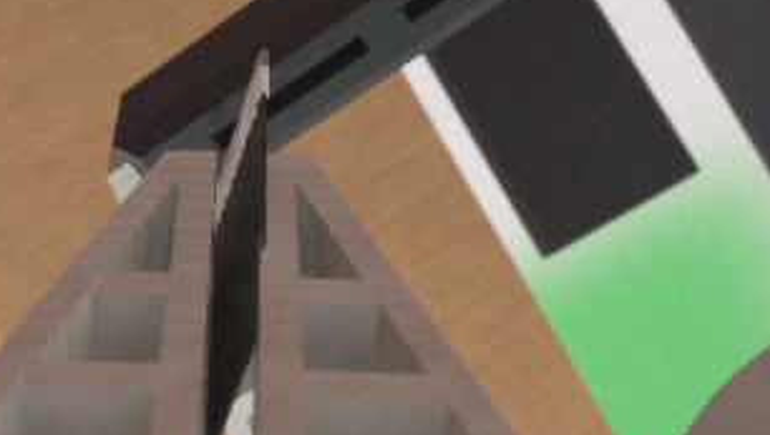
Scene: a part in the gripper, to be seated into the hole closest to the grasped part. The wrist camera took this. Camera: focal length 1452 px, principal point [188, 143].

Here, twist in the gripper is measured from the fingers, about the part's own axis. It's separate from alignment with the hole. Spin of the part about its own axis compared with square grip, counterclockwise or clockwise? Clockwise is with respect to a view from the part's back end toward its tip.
Clockwise
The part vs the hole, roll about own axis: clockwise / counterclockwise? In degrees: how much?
36° counterclockwise
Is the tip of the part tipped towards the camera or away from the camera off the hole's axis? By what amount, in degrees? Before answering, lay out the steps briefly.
Tip at [239, 126]
30 mm back along its center line: [234, 282]
If it were straight, that would be at [239, 276]
The difference has a component of 5.9 px away from the camera
At about 8.97 px/mm, that's 5.9 / 8.97 = 0.7 mm
Its back end leans asin(0.7 / 30) = 1° that way, so its tip points towards the camera
So: 1° towards
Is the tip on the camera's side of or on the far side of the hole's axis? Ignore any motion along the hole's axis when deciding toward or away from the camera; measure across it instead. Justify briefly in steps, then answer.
Tip at [239, 126], hole at [288, 95]
Gap along the axis ≈ 5.3 mm
Pushed straight in, it lands at [240, 104]
Its miss has a component of 7.9 px away from the camera
Scale that way ≈ 7.84 px/mm
Offset = 7.9 / 7.84 = 1.0 mm
So: Far side
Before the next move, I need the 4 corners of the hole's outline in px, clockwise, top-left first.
[211, 138], [358, 37], [368, 50], [221, 149]
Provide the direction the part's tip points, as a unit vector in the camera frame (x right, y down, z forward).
[0.05, -0.50, 0.87]
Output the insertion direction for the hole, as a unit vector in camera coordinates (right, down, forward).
[0.03, -0.48, 0.88]
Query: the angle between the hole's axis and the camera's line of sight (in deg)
27
